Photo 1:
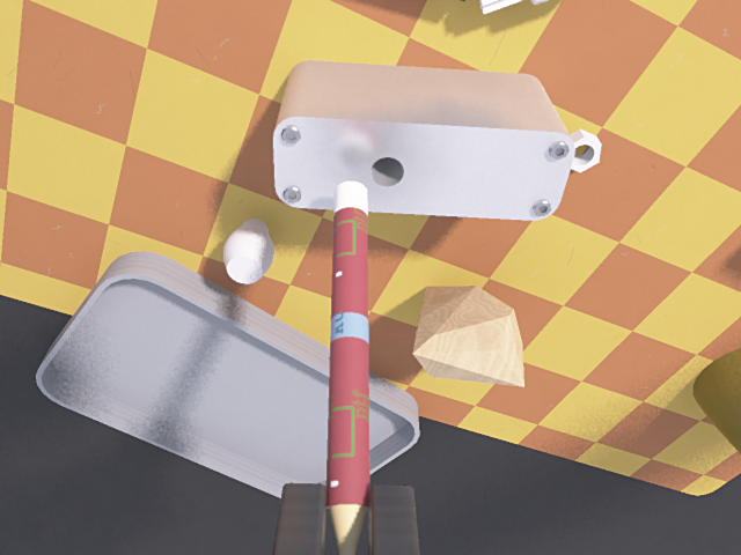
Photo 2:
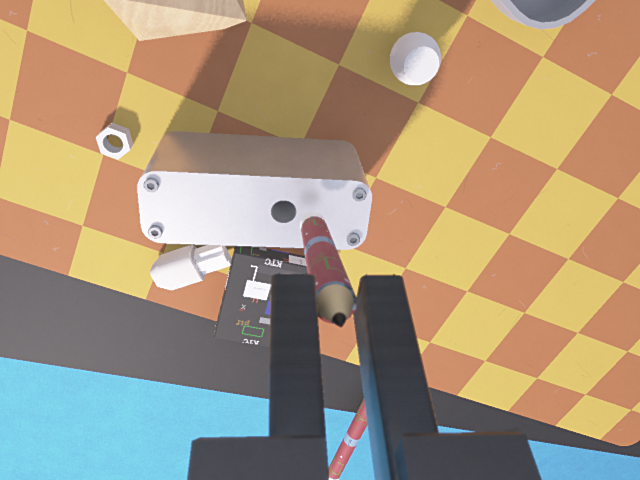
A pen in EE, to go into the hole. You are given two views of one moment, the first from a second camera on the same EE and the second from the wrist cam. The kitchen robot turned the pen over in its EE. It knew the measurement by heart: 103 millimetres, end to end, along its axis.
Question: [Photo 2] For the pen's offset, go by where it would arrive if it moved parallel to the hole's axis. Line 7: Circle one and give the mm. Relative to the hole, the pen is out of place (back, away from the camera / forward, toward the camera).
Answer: Back, away from the camera, 0.8 mm
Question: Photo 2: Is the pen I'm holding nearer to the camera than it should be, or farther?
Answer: It's farther than it should be.
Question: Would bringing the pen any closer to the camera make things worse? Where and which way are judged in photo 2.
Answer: No
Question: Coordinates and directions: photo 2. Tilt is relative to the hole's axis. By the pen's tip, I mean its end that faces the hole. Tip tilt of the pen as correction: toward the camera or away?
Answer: As correction, the tip should be tilted 18° toward the camera.
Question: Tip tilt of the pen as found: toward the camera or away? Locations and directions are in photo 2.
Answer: As found, the tip is tilted 18° away from the camera.
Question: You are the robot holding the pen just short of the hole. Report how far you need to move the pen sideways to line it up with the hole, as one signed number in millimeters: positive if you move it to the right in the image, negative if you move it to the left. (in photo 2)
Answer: -11.0 mm
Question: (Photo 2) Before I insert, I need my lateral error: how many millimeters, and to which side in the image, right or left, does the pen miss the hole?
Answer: 11.0 mm, right
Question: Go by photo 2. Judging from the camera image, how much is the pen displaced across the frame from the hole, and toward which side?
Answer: 11.0 mm toward the right
